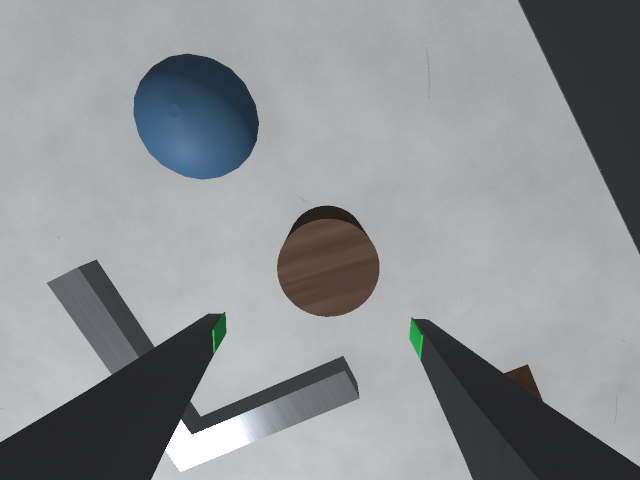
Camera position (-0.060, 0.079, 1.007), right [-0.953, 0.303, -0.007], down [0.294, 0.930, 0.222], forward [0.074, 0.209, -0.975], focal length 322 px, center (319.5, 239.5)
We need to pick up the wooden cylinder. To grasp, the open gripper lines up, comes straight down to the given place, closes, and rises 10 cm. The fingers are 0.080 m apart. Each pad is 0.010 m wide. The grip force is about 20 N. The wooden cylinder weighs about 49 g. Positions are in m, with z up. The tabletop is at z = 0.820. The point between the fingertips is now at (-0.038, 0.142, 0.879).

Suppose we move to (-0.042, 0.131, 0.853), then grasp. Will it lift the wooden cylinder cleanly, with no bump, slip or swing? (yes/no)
yes

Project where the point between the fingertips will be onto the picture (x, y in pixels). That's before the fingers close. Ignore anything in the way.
(320, 278)

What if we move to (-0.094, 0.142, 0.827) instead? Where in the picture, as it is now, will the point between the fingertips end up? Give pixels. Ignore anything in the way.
(411, 255)

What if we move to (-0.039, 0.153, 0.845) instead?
(326, 312)

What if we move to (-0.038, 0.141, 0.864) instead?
(317, 309)

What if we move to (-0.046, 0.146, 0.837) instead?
(334, 291)

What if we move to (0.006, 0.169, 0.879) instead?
(244, 401)

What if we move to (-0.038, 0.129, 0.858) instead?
(310, 280)

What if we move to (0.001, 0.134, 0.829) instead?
(252, 290)
